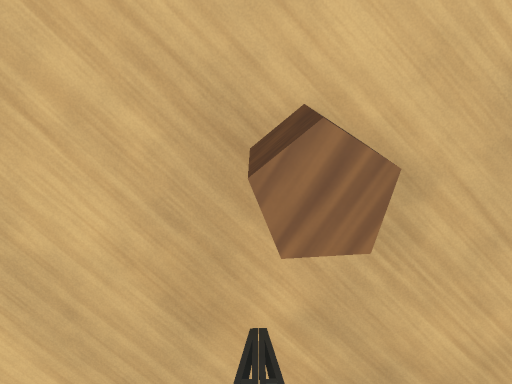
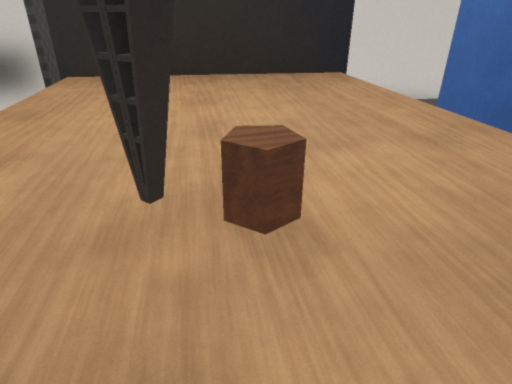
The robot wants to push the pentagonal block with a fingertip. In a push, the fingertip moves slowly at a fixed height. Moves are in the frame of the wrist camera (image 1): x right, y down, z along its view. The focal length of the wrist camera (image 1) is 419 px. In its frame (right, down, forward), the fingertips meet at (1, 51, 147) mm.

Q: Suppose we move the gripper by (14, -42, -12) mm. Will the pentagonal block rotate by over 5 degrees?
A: No

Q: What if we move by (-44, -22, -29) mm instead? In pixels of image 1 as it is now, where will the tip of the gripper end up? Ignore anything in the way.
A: (102, 295)

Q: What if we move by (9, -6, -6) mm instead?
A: (284, 324)
